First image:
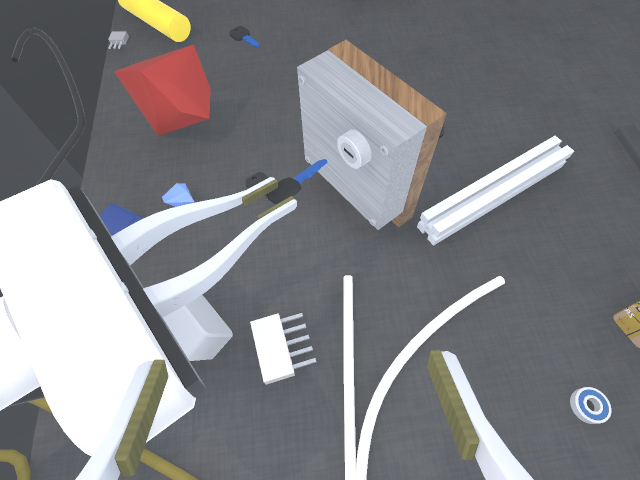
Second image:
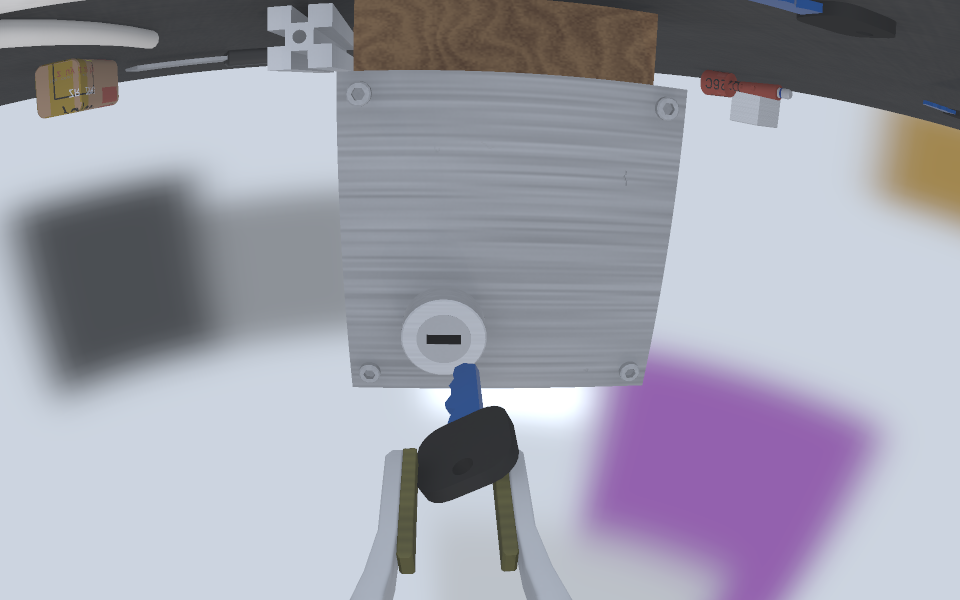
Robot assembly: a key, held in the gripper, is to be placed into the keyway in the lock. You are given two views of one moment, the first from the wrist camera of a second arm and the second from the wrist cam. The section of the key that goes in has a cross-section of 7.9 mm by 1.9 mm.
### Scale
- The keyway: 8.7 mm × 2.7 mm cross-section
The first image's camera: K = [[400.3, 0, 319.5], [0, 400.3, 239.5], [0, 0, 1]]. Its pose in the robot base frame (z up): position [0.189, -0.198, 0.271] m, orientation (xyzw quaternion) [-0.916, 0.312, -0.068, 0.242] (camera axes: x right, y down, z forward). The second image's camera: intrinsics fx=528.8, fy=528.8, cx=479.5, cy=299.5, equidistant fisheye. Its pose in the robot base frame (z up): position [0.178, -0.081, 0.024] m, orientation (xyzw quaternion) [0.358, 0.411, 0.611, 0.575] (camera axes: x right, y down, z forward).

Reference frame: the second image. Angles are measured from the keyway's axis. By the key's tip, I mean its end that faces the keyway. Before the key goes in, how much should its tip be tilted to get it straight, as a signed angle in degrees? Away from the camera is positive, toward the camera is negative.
-3°
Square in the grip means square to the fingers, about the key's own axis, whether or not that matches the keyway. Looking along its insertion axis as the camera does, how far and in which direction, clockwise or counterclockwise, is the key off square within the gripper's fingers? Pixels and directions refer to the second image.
It's 27° counterclockwise off square in the fingers.
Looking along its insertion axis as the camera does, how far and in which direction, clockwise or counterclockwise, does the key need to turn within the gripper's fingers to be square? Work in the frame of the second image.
It needs to turn 27° clockwise in the fingers.
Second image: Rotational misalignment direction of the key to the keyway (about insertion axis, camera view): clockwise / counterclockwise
counterclockwise
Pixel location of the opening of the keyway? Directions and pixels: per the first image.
[348, 153]
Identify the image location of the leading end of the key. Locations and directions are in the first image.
[326, 160]
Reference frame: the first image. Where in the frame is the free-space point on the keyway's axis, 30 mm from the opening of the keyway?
[308, 178]
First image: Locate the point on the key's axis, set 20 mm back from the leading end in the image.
[299, 179]
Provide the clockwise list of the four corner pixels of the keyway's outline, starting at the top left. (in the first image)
[343, 147], [353, 155], [353, 158], [343, 150]
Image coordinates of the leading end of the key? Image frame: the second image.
[461, 368]
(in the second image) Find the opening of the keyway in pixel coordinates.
[443, 339]
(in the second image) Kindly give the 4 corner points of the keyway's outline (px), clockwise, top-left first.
[426, 334], [461, 334], [460, 344], [426, 344]
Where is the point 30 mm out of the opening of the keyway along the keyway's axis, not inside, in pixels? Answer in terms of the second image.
[443, 409]
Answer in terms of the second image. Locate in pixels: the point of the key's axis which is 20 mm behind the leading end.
[463, 416]
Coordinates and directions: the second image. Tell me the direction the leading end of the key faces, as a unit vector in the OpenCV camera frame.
[-0.06, -0.36, 0.93]
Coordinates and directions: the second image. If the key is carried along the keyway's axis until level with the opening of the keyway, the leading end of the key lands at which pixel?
[459, 339]
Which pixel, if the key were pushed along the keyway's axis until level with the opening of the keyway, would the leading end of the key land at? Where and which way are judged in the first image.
[344, 149]
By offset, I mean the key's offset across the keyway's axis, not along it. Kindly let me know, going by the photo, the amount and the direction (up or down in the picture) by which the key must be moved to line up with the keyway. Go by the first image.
Down, 3 mm
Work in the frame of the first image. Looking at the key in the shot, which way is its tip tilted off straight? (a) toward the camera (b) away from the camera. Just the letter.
a
